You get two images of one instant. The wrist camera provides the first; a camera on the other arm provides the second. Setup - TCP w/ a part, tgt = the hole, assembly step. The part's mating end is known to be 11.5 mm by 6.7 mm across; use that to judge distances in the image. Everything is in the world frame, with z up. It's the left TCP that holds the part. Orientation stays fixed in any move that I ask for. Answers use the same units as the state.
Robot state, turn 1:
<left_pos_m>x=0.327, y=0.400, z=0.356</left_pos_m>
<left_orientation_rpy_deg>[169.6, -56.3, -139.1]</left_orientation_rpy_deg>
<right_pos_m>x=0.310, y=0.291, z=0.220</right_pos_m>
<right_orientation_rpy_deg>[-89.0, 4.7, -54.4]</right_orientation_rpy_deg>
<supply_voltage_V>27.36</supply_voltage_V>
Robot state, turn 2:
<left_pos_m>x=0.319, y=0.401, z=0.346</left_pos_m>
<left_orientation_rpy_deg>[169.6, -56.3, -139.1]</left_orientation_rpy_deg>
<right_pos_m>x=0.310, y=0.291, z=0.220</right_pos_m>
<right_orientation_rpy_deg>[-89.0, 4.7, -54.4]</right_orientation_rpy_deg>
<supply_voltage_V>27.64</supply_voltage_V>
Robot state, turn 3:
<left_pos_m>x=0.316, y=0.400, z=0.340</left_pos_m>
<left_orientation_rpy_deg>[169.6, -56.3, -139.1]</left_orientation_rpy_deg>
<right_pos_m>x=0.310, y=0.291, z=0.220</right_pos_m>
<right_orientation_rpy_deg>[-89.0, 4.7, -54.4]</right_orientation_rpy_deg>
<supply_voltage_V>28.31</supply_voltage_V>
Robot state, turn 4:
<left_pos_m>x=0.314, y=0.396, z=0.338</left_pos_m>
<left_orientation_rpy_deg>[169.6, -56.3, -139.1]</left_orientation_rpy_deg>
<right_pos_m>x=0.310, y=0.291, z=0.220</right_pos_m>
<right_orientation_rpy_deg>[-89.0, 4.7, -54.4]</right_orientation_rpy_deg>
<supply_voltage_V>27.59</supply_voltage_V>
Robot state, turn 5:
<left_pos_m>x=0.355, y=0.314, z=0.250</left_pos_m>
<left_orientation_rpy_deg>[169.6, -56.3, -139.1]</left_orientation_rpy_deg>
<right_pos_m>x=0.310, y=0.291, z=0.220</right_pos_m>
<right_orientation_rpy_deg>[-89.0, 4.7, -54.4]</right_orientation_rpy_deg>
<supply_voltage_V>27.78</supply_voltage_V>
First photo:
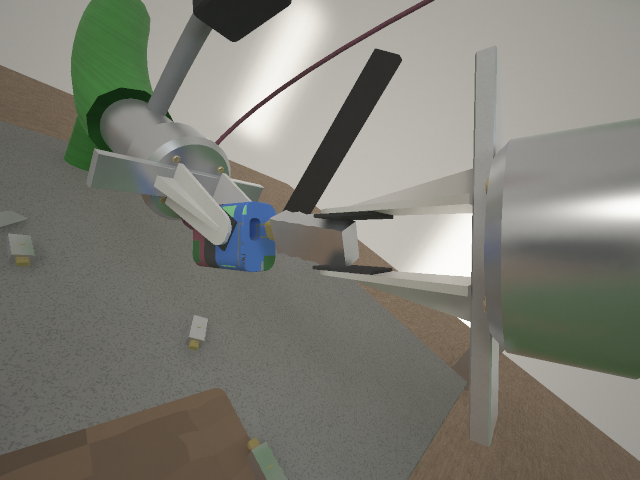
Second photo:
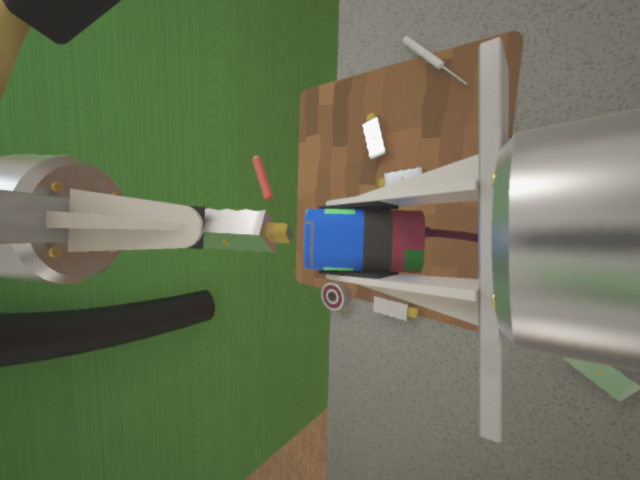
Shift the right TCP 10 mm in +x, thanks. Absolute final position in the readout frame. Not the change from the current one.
x=0.320, y=0.291, z=0.220
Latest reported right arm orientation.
[-89.0, 4.7, -54.4]
